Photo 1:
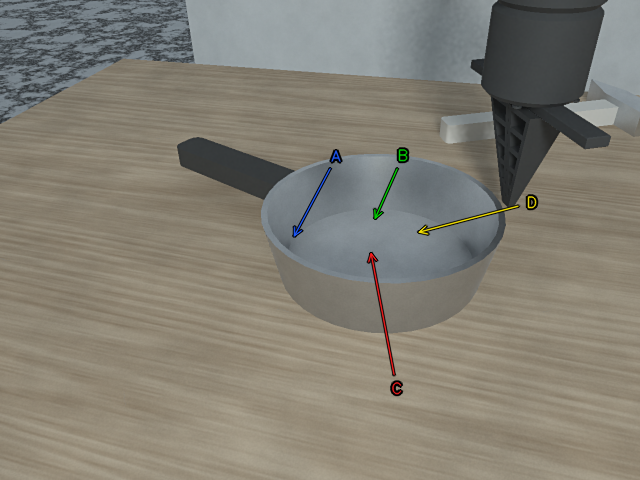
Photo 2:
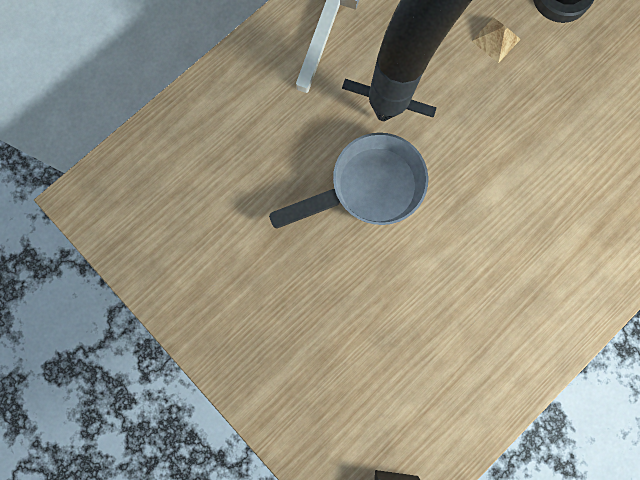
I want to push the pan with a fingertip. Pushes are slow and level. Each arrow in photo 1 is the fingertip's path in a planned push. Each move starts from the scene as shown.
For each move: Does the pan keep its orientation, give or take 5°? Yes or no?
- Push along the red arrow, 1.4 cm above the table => Yes
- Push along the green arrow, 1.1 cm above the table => Yes
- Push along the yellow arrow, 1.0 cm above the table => Yes
